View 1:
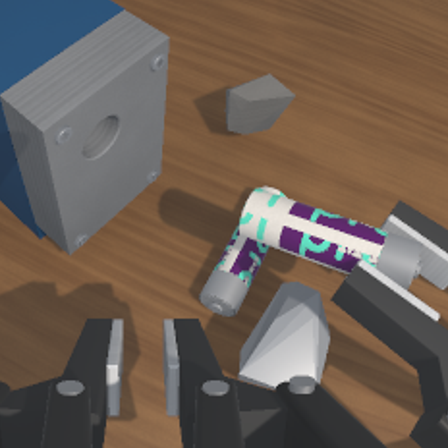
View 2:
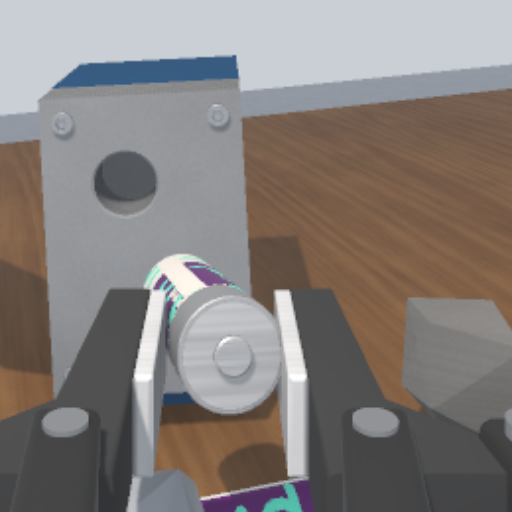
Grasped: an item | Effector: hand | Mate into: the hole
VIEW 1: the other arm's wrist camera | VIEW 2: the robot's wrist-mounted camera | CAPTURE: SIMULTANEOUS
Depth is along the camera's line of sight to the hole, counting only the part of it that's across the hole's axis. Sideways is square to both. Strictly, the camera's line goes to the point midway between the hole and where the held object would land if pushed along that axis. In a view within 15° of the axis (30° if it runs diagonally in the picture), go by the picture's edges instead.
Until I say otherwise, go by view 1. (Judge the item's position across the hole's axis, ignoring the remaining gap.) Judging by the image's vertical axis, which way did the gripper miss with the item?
Up

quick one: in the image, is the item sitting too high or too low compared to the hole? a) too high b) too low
a

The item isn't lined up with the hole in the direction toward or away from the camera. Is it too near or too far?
Too far

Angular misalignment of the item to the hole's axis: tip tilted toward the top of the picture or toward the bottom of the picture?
down

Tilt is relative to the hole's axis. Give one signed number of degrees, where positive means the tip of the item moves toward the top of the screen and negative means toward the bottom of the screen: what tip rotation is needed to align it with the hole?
15
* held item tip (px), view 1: (248, 211)
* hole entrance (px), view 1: (102, 138)
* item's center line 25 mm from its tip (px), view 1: (330, 240)
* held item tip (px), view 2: (181, 294)
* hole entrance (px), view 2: (125, 184)
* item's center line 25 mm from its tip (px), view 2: (202, 319)
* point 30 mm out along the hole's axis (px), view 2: (108, 224)
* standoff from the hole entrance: 43.9 mm
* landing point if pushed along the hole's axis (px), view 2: (189, 220)
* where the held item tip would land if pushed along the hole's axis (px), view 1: (136, 129)

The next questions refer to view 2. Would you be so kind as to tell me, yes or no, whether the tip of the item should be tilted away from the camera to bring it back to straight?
No

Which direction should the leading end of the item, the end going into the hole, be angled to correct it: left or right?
right

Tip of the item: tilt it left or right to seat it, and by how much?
Right by 7°

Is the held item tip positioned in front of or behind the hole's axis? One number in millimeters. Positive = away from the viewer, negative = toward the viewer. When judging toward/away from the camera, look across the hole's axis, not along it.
4.5

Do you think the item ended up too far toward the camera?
No
